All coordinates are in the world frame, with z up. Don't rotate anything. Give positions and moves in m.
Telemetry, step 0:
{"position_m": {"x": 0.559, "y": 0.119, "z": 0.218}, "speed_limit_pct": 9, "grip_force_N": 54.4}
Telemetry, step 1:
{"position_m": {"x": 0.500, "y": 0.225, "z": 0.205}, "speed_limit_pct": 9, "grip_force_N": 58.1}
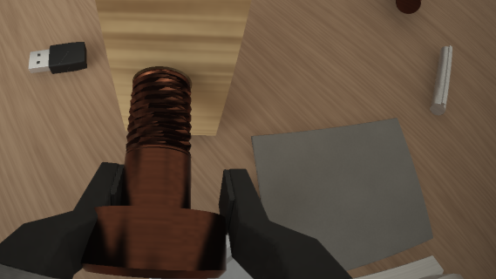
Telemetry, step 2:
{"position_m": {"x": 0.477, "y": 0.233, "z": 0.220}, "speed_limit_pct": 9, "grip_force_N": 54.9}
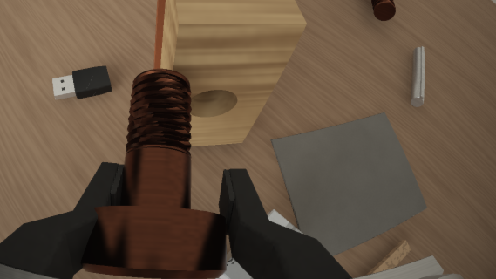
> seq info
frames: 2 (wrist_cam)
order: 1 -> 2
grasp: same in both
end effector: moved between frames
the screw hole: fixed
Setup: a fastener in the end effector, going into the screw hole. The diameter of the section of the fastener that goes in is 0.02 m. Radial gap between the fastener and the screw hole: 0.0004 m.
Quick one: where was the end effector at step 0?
{"x": 0.559, "y": 0.119, "z": 0.218}
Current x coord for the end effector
0.477 m
